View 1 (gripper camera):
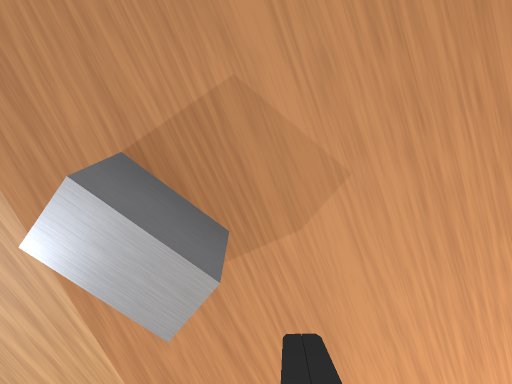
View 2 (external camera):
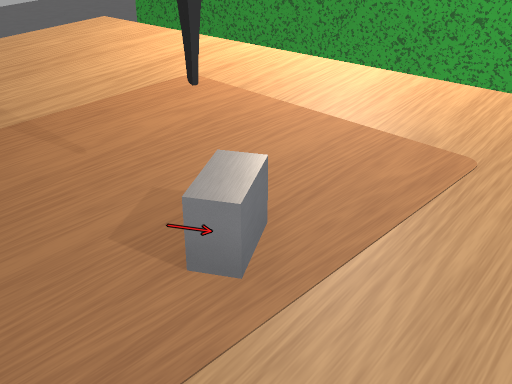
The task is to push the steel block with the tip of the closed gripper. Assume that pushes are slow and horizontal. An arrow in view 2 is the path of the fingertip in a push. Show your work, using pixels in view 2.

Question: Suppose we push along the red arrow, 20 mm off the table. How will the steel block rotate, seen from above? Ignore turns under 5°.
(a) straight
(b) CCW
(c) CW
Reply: Center of mass: (228, 210)
Path: (167, 225) to (210, 231)
Looking along the push, its line passes 17 mm right of the center of mass.
Pushing on the right turns it counterclockwise.
Answer: b
